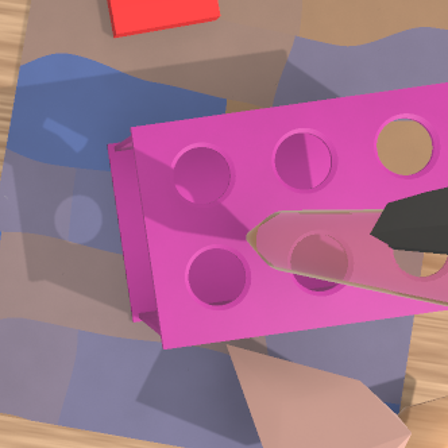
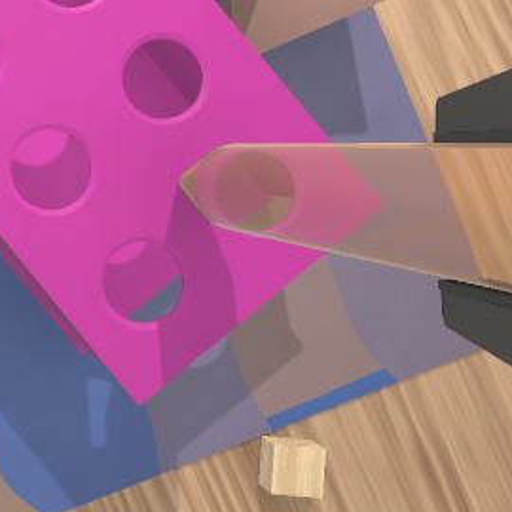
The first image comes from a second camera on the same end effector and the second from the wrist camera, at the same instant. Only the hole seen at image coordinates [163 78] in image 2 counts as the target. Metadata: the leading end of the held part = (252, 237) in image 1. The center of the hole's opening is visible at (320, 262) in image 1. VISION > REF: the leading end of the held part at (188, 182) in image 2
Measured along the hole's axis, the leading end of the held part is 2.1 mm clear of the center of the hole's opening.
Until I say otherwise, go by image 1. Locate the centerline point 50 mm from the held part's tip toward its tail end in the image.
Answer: (345, 246)
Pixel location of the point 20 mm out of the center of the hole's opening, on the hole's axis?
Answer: (358, 269)
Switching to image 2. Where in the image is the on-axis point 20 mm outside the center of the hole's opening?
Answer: (202, 70)
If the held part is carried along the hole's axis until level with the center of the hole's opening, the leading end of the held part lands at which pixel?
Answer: (184, 181)
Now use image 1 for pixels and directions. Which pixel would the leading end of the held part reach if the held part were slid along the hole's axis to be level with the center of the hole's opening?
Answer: (249, 237)
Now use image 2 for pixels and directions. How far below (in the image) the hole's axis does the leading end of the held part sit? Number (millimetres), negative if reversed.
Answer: 34
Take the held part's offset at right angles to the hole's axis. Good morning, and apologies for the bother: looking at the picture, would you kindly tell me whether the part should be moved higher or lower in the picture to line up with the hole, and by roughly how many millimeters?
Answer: Higher, by 34 mm
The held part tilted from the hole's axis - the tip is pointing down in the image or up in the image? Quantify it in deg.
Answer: 0.0°
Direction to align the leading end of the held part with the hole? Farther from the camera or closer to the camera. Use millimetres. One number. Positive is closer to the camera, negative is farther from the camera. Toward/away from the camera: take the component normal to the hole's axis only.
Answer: 5
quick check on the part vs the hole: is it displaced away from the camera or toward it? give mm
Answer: away from the camera, 5 mm
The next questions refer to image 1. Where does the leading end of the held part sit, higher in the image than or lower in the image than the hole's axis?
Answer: Higher
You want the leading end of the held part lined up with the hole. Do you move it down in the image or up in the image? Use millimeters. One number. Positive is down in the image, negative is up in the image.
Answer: 7
